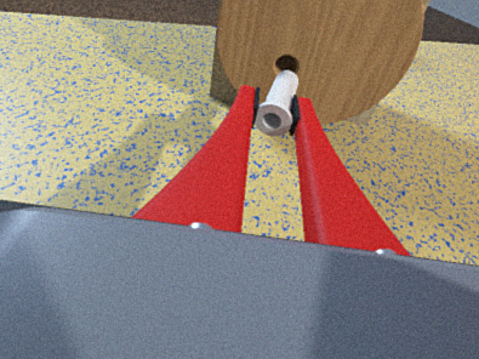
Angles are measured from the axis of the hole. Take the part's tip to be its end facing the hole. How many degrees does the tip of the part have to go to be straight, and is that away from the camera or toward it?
4°, toward the camera
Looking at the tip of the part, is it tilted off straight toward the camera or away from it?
Away
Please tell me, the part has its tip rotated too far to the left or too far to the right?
Too far to the right.
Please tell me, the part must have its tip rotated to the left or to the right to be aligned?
To the left.
